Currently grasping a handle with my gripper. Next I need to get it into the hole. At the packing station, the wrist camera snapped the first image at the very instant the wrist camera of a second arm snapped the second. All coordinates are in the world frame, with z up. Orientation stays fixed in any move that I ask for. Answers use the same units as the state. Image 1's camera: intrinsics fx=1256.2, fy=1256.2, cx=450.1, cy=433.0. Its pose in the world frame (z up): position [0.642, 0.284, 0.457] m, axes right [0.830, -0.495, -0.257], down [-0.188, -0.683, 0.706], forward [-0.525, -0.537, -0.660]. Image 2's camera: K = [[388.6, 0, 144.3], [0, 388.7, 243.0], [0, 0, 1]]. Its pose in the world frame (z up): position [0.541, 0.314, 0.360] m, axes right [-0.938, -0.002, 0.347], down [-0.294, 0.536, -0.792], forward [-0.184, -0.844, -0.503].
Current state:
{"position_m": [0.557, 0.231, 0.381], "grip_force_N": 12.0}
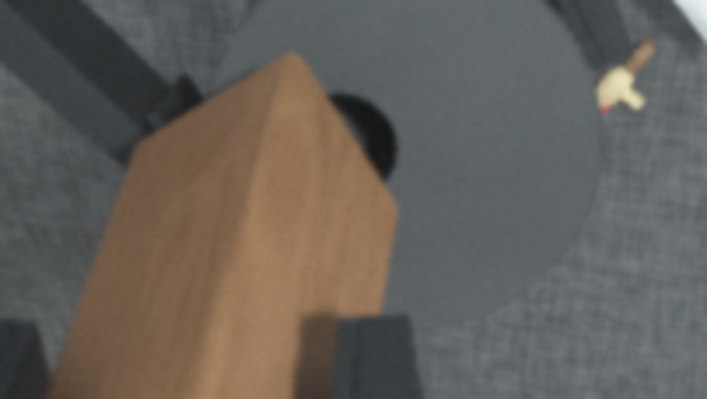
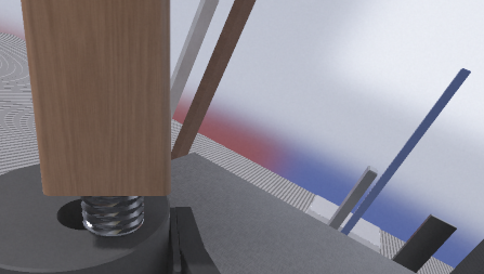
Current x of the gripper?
0.557 m
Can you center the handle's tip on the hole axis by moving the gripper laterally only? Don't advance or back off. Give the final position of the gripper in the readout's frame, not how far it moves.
[0.564, 0.225, 0.379]
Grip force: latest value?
12.0 N
